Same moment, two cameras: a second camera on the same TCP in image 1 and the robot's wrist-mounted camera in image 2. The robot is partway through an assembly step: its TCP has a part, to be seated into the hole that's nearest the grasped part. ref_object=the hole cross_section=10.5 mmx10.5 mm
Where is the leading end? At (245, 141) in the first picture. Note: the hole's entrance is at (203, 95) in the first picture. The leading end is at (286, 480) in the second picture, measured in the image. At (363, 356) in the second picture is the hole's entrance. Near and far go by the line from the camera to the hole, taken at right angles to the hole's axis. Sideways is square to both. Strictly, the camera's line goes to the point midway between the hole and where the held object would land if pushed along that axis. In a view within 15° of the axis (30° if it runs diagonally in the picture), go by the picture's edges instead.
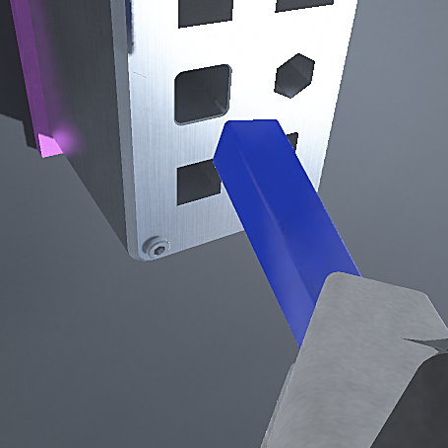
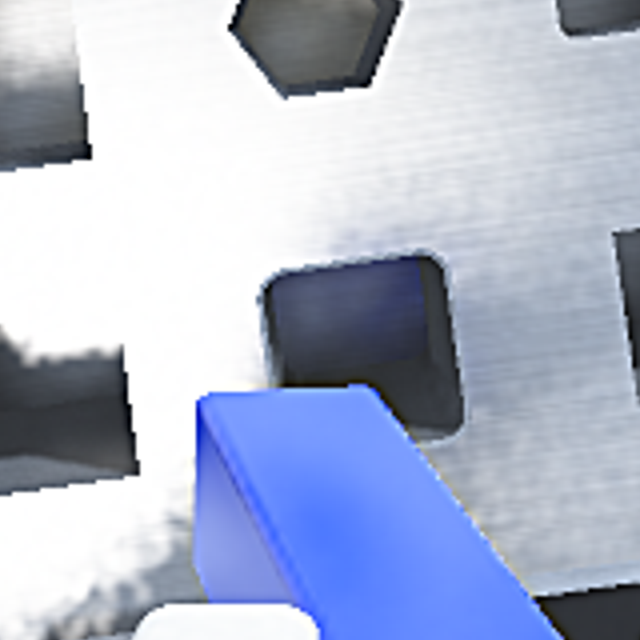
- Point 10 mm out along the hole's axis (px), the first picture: (230, 127)
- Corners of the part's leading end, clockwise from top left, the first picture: (225, 119), (280, 119), (263, 161), (211, 163)
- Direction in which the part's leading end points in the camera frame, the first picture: [-0.43, -0.81, 0.40]
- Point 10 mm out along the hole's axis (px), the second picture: (369, 379)
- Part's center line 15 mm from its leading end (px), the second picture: (340, 577)
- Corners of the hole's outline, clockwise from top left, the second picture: (259, 277), (442, 251), (469, 436), (285, 463)
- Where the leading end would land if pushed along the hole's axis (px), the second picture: (285, 424)
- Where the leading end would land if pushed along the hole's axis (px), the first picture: (187, 73)
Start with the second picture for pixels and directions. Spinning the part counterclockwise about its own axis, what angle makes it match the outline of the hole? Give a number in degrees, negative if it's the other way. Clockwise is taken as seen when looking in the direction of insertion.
8
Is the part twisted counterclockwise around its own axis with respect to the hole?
No
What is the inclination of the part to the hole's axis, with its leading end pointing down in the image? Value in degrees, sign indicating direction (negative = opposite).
-7
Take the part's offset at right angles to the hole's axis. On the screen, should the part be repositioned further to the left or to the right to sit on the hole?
It should be repositioned further to the right.
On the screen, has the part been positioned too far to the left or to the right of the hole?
It has been positioned too far to the left.
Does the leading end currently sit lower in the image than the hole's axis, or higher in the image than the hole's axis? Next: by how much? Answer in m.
0.0038 m lower
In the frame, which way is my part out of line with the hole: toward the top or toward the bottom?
bottom
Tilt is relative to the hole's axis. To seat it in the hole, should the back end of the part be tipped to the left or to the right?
left
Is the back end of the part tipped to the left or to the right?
right
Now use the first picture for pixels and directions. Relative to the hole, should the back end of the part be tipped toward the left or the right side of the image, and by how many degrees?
Toward the right side, 11 degrees
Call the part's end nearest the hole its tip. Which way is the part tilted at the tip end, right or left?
Right
